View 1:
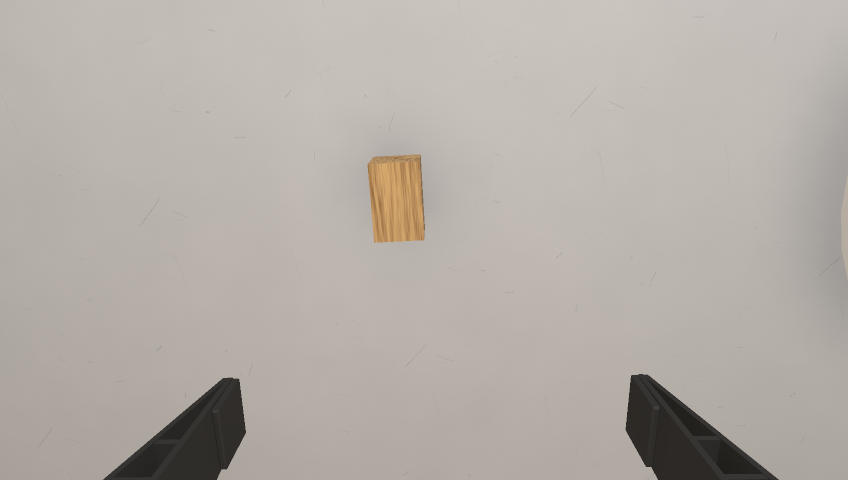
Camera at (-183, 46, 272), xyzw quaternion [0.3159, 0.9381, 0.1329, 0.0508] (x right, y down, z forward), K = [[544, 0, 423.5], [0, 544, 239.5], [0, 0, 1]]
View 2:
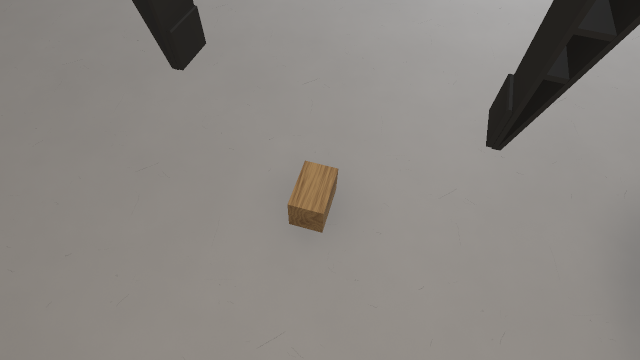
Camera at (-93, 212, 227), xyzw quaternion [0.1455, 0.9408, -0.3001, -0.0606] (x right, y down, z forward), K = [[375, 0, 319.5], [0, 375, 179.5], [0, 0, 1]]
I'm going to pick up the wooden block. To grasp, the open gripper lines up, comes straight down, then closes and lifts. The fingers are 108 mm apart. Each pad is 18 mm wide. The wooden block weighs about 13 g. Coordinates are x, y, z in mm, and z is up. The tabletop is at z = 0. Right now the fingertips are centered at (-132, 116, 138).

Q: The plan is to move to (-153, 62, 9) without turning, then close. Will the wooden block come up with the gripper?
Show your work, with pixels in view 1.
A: Open fingertips: (288, 150) and (513, 147)
Their height above the table: 9 mm
Way in: clear.
The fingers overlap it by 17 mm from their tips.
Width at the pads: 23 mm
Once gripped, the pads press on it head-on.
Weight: about 13 g
Center of mass: (398, 197), 18 mm horizontally from the middle of where it's gripped
The pads can hold that.
Answer: Yes.

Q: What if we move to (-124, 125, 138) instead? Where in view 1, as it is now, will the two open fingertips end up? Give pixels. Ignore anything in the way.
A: (243, 440) and (620, 437)

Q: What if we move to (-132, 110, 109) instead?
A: (259, 343) and (587, 340)

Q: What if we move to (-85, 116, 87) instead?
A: (196, 394) and (476, 392)

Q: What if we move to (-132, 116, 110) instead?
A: (271, 356) and (597, 353)
